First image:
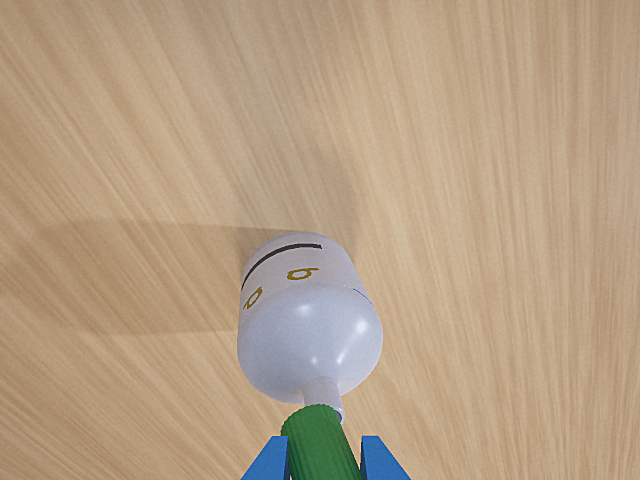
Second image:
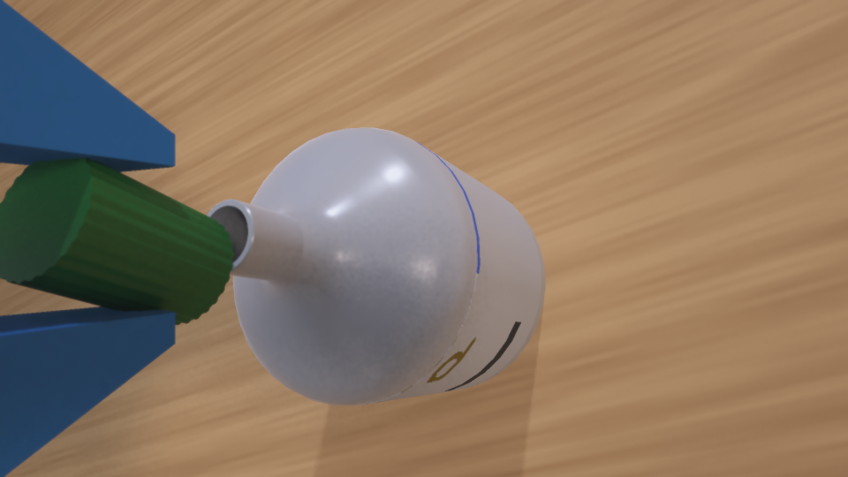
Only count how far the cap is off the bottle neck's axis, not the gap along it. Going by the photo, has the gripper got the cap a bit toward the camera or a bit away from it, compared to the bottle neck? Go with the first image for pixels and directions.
A bit toward the camera, 4.2 mm.
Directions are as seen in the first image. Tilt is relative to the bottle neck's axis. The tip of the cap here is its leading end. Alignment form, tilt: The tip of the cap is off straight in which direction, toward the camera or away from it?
The tip is off straight by 4° toward the camera.
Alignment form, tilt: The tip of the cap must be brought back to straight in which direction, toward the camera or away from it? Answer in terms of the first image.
The tip must be brought back 4° away from the camera.
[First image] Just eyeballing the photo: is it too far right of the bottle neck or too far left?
It's too far left.
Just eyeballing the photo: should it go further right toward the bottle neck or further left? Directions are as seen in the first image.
It should go further right.
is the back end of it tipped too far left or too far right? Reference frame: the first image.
right
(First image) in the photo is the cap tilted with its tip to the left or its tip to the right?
left
